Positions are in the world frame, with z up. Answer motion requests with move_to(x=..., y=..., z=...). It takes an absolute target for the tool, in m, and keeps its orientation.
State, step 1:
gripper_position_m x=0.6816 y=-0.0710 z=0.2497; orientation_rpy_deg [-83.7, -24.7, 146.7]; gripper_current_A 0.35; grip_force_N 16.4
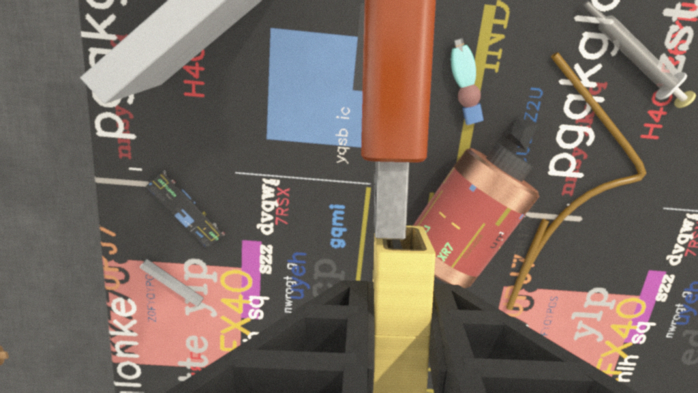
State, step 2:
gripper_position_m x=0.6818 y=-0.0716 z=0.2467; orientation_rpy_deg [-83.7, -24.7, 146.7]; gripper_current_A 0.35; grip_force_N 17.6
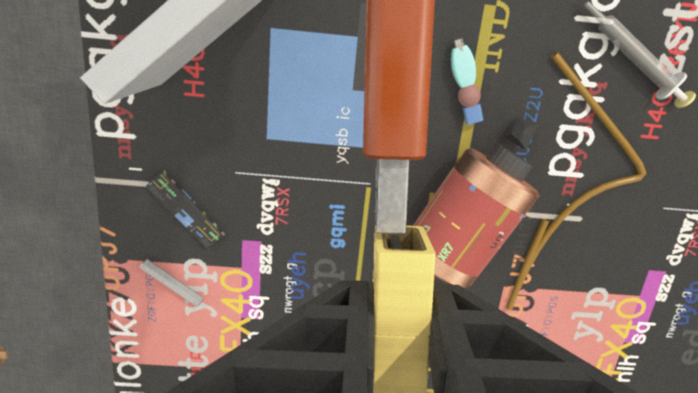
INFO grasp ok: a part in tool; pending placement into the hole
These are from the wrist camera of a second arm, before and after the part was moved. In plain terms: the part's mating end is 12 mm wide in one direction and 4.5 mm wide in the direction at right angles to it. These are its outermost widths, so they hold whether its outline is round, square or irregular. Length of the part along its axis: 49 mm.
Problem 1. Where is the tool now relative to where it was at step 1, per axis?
x=0.0002 y=-0.0006 z=-0.0030
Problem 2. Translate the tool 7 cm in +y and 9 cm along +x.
move_to(x=0.7718, y=-0.0016, z=0.2467)
